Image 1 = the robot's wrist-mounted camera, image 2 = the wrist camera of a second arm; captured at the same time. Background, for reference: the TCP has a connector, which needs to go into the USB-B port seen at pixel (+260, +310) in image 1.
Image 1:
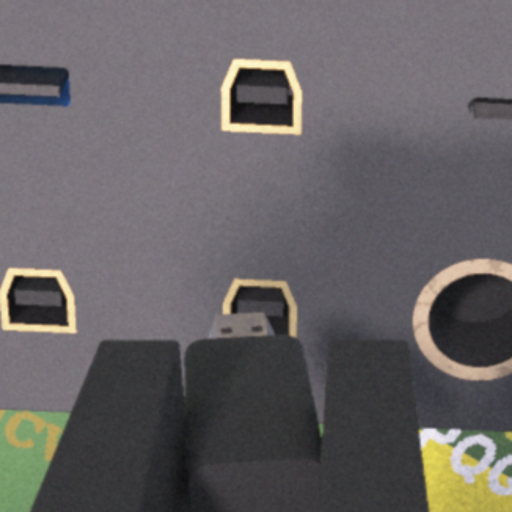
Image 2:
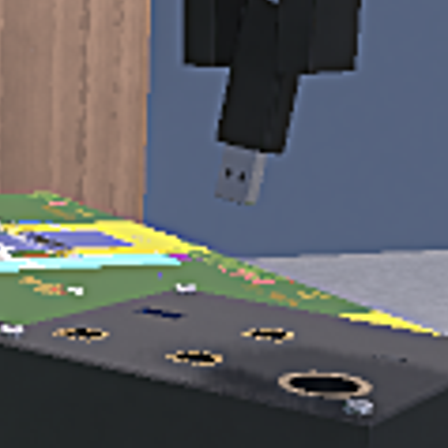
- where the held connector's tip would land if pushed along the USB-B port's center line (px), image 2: [229, 347]
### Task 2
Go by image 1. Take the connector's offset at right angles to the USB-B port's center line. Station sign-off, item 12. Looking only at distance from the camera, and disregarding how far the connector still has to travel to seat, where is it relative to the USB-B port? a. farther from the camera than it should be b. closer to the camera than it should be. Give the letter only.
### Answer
b
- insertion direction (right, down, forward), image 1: [0.00, -0.54, 0.84]
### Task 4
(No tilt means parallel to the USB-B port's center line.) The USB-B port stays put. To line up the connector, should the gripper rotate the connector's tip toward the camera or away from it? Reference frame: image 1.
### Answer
Rotate the tip 8° toward the camera.
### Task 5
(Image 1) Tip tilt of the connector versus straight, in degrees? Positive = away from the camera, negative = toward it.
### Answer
+8°
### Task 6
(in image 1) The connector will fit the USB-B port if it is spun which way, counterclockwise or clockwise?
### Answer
clockwise
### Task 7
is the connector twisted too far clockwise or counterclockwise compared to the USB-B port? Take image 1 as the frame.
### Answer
counterclockwise
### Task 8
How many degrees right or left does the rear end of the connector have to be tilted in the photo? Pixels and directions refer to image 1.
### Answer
6° left.
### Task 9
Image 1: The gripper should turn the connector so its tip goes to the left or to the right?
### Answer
So the tip goes to the right.
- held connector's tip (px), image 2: [237, 201]
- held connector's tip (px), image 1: [241, 341]
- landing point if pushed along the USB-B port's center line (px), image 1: [260, 225]
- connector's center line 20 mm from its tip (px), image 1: [248, 408]
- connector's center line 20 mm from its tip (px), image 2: [256, 112]
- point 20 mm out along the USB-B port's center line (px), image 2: [202, 267]
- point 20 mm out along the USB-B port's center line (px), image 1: [249, 381]
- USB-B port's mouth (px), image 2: [197, 357]
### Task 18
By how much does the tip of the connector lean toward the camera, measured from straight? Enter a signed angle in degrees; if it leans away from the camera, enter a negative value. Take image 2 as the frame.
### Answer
3°
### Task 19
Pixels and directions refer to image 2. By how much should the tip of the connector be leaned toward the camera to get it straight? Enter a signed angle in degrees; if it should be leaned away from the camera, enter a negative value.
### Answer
-3°
